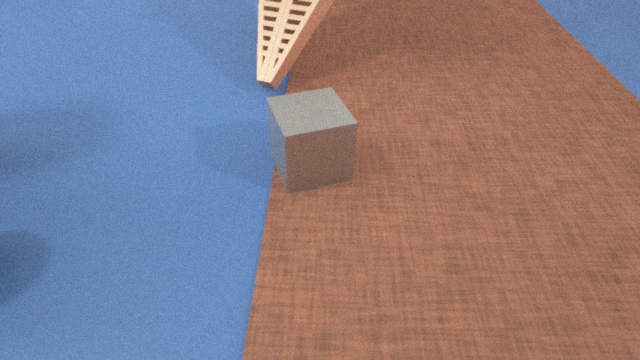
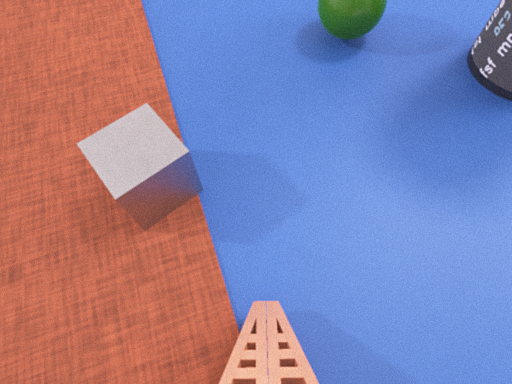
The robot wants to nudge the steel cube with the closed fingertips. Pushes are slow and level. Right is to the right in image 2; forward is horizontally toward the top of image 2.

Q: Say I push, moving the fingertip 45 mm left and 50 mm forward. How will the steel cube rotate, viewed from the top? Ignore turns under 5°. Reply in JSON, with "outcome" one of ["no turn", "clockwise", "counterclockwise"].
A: {"outcome": "no turn"}
